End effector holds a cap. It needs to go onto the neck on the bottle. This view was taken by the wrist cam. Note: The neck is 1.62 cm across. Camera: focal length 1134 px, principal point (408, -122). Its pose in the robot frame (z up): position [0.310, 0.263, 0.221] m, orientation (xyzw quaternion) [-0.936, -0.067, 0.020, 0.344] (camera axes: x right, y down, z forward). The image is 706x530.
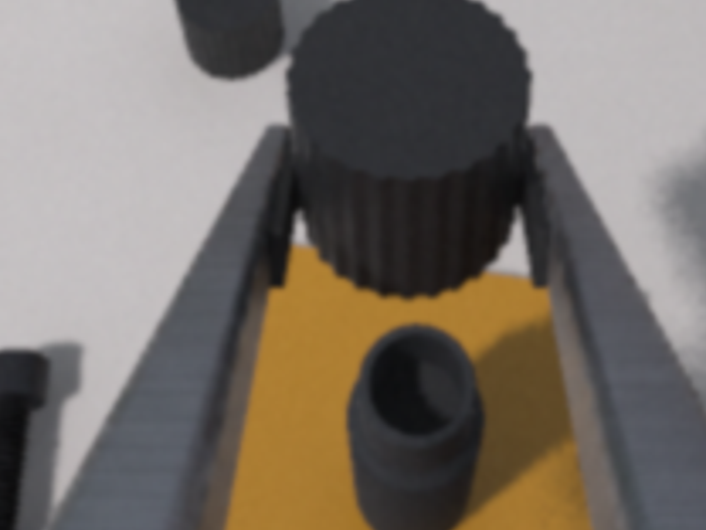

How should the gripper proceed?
Swing the cap's back end 8° to the near side, pivoting on its lower end. Move the cap 2 mm right and 3 mm to the near side. Then guide it straight on.
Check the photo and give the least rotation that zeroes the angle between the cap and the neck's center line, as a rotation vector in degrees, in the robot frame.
[8, 2, 0]
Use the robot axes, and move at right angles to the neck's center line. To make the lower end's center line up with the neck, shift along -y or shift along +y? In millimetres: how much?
-y, 3 mm
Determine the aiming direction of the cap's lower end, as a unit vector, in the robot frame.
[0.03, -0.13, -0.99]
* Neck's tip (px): (417, 383)
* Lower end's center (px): (408, 197)
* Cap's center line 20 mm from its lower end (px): (408, 75)
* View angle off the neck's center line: 16°
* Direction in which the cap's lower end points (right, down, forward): [0.00, 0.74, 0.67]
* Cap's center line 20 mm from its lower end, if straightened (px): (410, 100)
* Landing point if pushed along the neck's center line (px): (405, 358)
